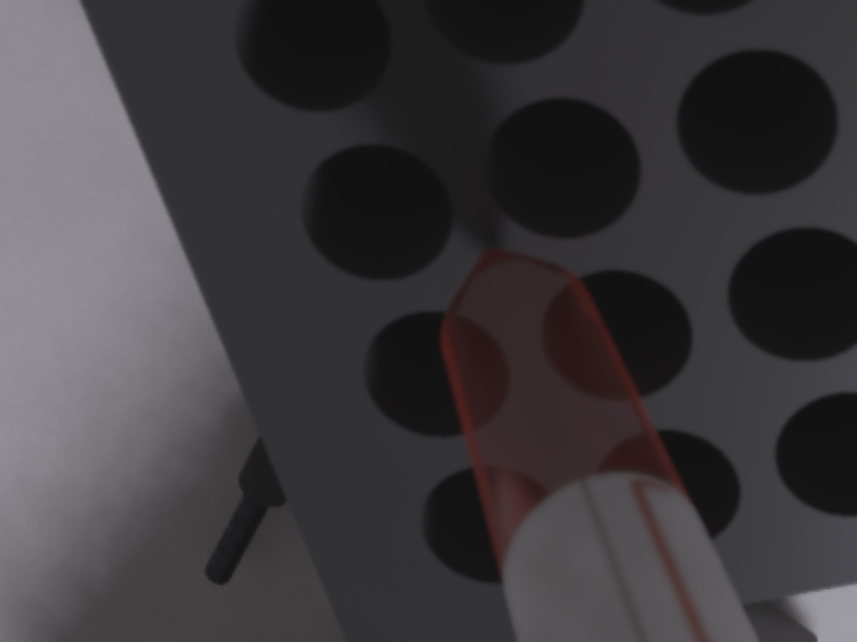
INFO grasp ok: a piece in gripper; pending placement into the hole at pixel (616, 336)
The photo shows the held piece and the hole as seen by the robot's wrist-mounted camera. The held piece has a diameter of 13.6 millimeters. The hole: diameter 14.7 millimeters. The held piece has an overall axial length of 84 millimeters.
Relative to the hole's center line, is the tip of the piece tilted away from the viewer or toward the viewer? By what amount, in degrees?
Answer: 4° away

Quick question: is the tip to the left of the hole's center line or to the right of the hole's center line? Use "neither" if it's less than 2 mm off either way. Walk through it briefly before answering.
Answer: Tip at [494, 263], hole at [616, 336]
Gap along the axis ≈ 1.7 mm
Pushed straight in, it lands at [496, 254]
Its miss has a component of 128.3 px to the left
Scale that way ≈ 10.4 px/mm
Offset = 128.3 / 10.4 = 12.3 mm
Answer: Left

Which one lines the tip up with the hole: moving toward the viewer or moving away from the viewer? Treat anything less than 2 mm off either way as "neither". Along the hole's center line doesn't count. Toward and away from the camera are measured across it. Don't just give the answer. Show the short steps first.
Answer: Tip at [494, 263], hole at [616, 336]
Gap along the axis ≈ 1.7 mm
Pushed straight in, it lands at [496, 254]
Its miss has a component of 67.3 px toward the viewer
Scale that way ≈ 9.05 px/mm
Offset = 67.3 / 9.05 = 7.4 mm
Answer: Away

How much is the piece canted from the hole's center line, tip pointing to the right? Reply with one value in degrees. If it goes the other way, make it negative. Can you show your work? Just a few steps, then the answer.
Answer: Tip at [494, 263]
30 mm back along its center line: [565, 454]
If it were straight, that would be at [454, 476]
The difference has a component of 107.4 px to the right
At about 13.44 px/mm, that's 107.4 / 13.44 = 8.0 mm
Its back end leans asin(8.0 / 30) = 15° that way, so its tip points to the left
Answer: -15

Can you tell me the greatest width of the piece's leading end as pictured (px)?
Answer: 36

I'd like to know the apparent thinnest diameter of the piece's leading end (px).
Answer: 32

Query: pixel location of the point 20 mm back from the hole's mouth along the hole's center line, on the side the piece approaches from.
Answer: [612, 474]

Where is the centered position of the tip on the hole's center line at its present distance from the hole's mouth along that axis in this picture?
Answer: [616, 346]
